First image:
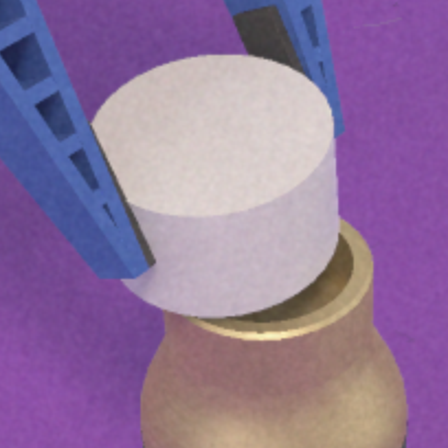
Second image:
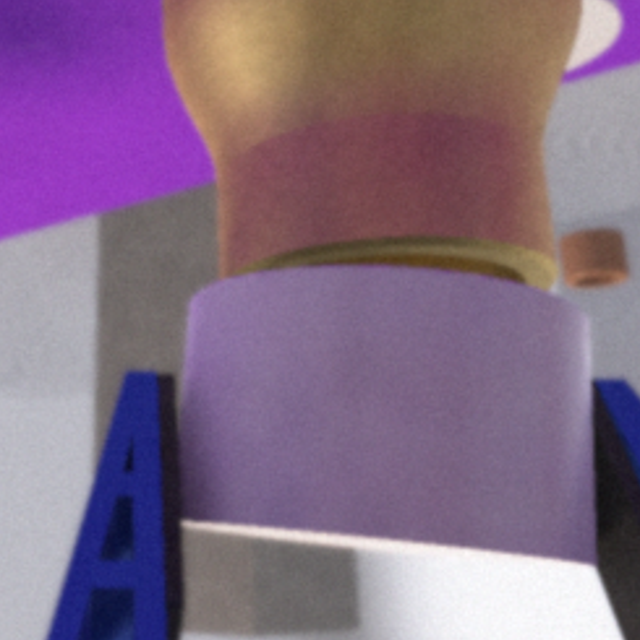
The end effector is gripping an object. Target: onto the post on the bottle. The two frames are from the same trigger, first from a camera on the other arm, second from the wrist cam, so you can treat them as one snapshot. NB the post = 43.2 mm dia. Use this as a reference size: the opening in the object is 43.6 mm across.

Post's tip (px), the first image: x=265, y=263
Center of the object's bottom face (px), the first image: x=223, y=232
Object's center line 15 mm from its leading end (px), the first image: x=215, y=177
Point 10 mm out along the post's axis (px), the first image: x=263, y=224
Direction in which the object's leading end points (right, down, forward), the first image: [0.11, 0.69, 0.72]
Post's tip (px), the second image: x=382, y=295
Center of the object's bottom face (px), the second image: x=378, y=319
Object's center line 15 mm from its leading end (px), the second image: x=374, y=441
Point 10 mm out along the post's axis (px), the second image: x=388, y=369
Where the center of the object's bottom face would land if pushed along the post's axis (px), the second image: x=375, y=276
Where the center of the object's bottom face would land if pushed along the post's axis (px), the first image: x=224, y=253
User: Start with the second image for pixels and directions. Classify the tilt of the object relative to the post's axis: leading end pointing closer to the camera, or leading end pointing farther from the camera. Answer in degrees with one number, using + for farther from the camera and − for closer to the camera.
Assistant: -0.3
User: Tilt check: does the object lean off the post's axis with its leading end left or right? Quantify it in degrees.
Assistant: 5.6° right
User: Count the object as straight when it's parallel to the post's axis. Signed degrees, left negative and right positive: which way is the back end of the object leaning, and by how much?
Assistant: -5.6°
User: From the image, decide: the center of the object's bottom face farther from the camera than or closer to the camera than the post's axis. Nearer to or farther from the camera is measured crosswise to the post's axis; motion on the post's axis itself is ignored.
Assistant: Closer
